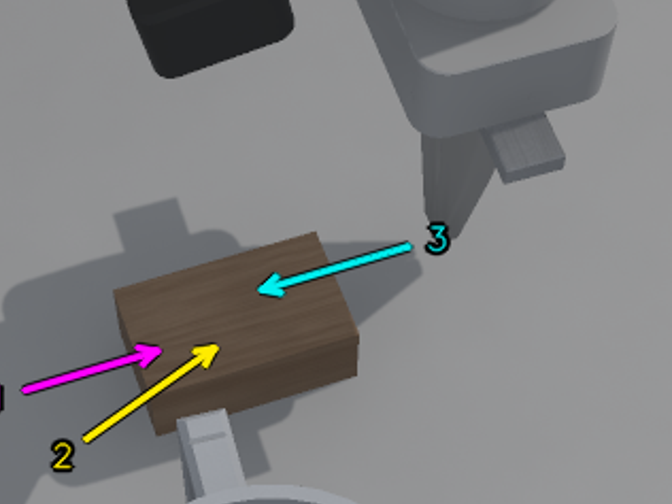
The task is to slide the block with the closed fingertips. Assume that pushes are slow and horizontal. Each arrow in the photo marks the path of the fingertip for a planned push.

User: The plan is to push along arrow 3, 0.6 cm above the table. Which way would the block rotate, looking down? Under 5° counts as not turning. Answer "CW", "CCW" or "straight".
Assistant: CCW
